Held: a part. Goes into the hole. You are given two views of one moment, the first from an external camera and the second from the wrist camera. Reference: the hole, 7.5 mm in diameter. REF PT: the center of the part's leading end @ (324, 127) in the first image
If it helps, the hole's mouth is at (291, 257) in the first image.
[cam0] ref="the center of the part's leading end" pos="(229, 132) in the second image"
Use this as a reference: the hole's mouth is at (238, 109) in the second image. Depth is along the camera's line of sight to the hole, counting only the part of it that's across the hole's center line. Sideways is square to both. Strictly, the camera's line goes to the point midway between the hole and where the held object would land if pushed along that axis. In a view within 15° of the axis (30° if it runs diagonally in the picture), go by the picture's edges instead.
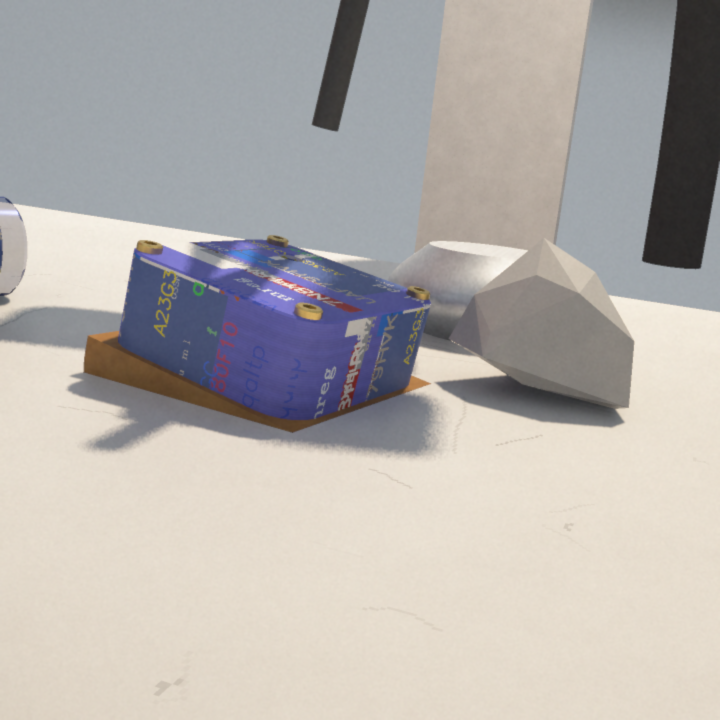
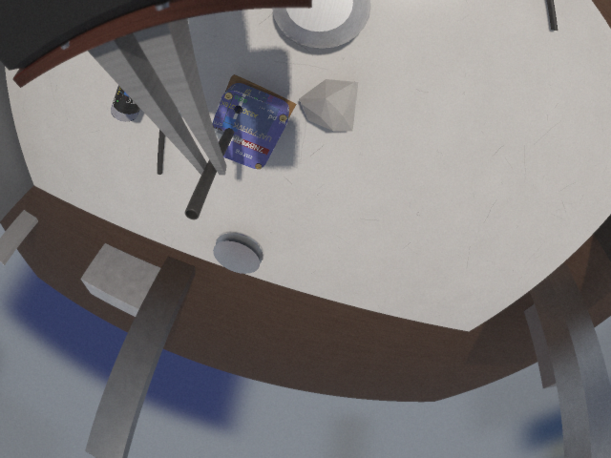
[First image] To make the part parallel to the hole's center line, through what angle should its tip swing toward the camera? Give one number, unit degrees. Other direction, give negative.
0
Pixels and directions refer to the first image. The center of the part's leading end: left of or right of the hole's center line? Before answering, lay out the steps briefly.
Tip at (324, 127), hole at (291, 257)
Gap along the axis ≈ 36.0 mm
Pushed straight in, it lands at (294, 260)
Its miss has a component of 4.0 px right
Scale that way ≈ 3.68 px/mm
Offset = 4.0 / 3.68 = 1.1 mm
=> right
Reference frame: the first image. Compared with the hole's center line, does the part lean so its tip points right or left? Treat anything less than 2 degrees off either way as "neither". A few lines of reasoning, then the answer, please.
Tip at (324, 127)
30 mm back along its center line: (352, 9)
If it were straight, that would be at (352, 9)
The difference has a component of 0.9 px right
At about 3.99 px/mm, that's 0.9 / 3.99 = 0.2 mm
Its tail end leans asin(0.2 / 30) = 0° that way
=> neither
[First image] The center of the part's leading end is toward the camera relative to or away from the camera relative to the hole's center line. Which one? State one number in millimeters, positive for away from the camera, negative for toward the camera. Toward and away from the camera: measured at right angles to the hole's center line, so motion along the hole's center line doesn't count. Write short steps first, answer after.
The first image: tip at (324, 127), hole at (291, 257)
The second image: tip at (229, 132), hole at (238, 109)
Let g be the gap along the axis, d the offset away from the first image's camera, and s the offset to the right in the first image
s ≈ 1.1 mm
In the first image it looks 34.6 mm out along the axis: 0.98 g + 0.2 d = 34.6
In the second image it looks 16.7 mm out along the axis: 0.42 g - 0.68 d - 0.6 s = 16.7
Solving: g = 36.0 mm, d = -3.3 mm
=> -3.3
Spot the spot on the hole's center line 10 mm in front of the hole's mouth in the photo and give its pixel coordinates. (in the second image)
(235, 114)
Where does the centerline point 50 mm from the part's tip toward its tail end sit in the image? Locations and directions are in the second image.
(208, 174)
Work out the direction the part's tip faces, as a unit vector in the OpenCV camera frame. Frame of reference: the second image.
[-0.01, -0.75, 0.66]
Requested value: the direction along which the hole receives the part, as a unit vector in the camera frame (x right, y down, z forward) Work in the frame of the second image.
[0.00, -0.75, 0.67]
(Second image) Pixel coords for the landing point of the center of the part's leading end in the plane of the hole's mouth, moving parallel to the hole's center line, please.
(240, 113)
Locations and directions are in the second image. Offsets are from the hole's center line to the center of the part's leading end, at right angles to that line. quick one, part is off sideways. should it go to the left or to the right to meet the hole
to the left
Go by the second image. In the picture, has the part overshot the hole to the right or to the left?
It has overshot to the right.
